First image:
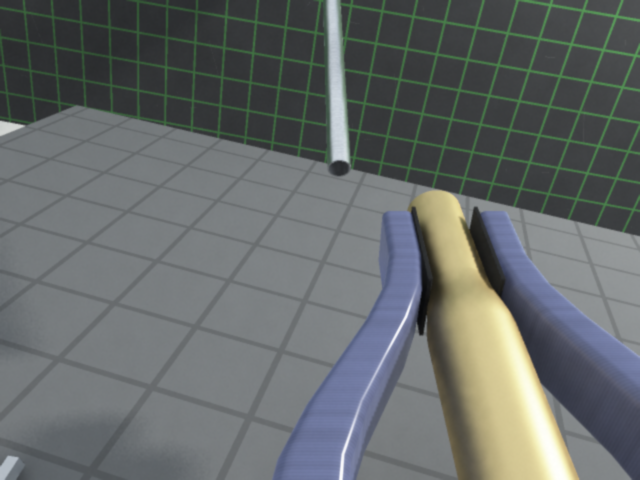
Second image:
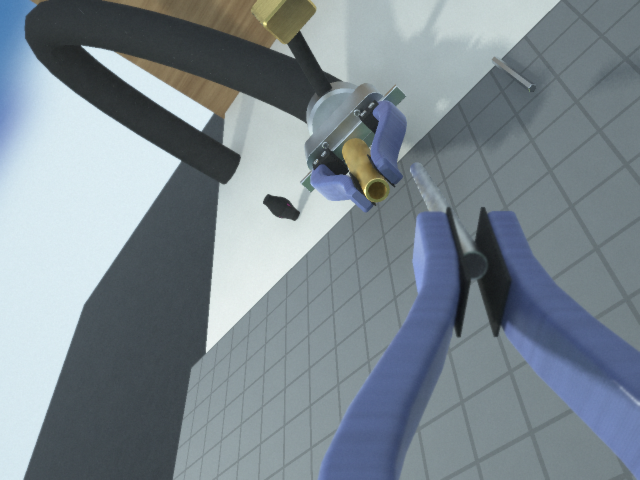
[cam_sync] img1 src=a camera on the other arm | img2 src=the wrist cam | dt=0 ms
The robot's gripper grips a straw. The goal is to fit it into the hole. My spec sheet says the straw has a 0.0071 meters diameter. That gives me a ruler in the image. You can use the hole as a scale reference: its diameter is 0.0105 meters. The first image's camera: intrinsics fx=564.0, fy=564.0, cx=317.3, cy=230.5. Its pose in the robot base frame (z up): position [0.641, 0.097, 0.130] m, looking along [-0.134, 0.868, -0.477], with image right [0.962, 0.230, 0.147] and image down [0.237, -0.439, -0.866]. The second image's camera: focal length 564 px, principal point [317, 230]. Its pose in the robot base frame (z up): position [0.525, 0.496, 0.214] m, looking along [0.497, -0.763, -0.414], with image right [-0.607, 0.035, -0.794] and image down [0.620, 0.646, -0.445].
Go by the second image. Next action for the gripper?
Swing the straw's rear end 9.9° right and 8.6° down in the image, pivoting on its tip. Shift the straw 16 mm left and 18 mm down in the image. Then push it straight in.
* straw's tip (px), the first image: [339, 168]
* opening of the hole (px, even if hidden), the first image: [432, 211]
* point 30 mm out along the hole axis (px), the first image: [415, 156]
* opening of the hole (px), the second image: [377, 190]
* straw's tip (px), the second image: [416, 169]
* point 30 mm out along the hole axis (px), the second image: [387, 208]
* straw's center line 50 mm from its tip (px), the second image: [425, 184]
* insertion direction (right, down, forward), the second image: [-0.08, -0.38, 0.92]
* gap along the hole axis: 21 mm
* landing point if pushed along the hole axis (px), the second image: [407, 158]
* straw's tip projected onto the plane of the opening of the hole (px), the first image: [343, 209]
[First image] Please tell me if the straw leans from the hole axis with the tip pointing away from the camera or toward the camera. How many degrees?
away, 12.7°
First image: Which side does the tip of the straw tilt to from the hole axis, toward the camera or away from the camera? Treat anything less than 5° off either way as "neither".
away
